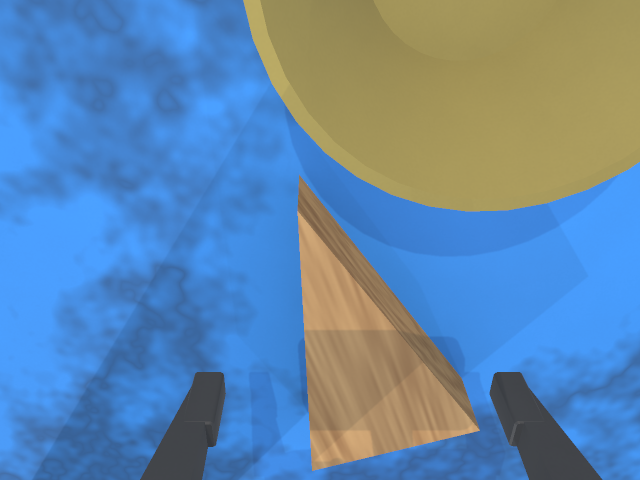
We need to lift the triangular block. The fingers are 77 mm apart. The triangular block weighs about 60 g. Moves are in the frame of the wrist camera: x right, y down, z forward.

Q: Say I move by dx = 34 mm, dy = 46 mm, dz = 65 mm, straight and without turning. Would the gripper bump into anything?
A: Yes
